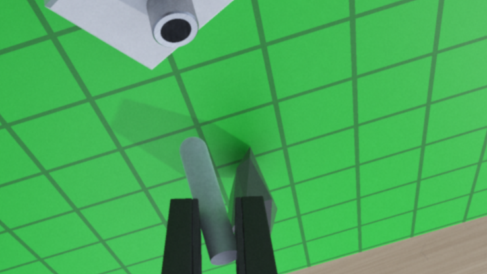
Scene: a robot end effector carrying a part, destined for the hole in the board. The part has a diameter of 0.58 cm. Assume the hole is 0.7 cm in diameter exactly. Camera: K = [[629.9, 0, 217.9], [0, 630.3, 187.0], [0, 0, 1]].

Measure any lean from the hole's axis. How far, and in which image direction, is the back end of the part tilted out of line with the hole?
3° to the right

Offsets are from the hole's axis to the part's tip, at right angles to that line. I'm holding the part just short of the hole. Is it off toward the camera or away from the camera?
It's off away from the camera.

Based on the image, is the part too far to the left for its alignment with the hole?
Yes

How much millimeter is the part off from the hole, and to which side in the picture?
2.7 mm to the left

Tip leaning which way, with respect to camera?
Toward the camera.
